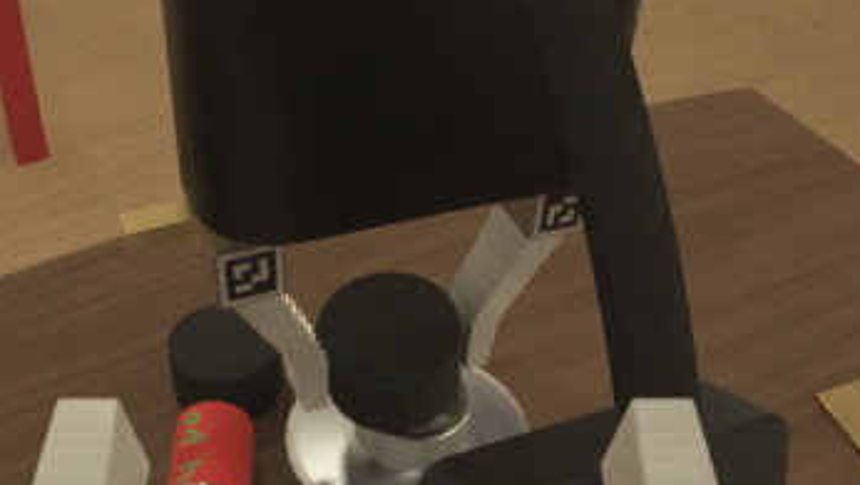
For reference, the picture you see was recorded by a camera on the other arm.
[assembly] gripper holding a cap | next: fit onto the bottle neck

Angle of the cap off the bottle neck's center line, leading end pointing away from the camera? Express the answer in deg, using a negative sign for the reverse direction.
13

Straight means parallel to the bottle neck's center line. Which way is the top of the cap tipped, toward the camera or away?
toward

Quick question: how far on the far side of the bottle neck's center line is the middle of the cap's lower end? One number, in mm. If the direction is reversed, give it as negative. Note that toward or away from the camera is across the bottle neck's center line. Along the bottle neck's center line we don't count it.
-1.0

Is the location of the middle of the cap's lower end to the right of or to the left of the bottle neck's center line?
left

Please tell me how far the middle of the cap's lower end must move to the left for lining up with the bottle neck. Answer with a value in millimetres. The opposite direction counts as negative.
-6.3

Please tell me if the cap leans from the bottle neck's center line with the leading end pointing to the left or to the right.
right

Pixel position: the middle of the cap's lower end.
[393, 373]

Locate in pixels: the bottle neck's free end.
[413, 396]

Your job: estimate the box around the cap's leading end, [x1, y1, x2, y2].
[326, 319, 460, 432]

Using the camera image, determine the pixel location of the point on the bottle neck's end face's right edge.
[469, 401]

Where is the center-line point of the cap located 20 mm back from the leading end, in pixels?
[387, 335]

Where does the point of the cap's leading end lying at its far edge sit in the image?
[396, 319]

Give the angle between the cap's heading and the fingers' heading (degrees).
14°

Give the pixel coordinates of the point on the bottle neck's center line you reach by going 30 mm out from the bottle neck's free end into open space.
[419, 322]

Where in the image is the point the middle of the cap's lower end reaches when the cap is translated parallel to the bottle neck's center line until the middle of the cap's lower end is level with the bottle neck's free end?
[392, 397]
